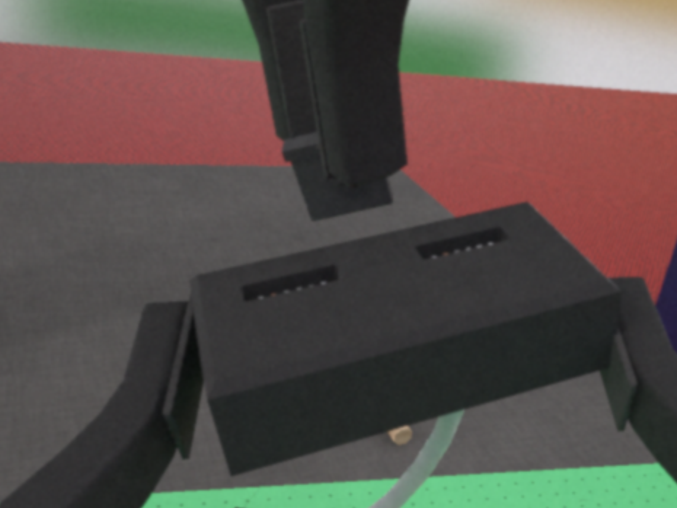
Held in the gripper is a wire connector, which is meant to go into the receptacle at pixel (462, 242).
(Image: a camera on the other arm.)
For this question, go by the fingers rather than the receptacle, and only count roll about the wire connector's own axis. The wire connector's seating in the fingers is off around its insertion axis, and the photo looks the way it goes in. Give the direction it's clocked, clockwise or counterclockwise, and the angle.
clockwise, 30°
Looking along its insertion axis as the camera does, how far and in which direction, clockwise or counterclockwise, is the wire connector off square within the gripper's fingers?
It's 30° clockwise off square in the fingers.
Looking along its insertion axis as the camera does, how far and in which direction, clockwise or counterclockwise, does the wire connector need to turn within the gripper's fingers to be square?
It needs to turn 30° counterclockwise in the fingers.
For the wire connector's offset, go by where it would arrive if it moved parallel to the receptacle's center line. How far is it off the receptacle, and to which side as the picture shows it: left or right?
18 mm to the left
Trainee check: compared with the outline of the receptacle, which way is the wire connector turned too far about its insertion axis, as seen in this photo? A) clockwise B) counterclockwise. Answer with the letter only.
A
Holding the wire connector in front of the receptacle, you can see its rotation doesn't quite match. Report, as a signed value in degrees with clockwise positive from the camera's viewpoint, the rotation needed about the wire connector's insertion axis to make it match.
-15 degrees
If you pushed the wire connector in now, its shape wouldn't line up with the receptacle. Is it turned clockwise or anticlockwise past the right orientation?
It's turned clockwise past it.
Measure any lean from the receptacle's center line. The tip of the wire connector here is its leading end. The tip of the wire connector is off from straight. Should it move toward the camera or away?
toward
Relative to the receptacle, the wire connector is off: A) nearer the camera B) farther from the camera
B
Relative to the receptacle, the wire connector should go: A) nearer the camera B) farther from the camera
A
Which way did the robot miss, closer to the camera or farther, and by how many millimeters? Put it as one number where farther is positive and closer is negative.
+14 mm
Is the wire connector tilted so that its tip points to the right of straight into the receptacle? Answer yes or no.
yes
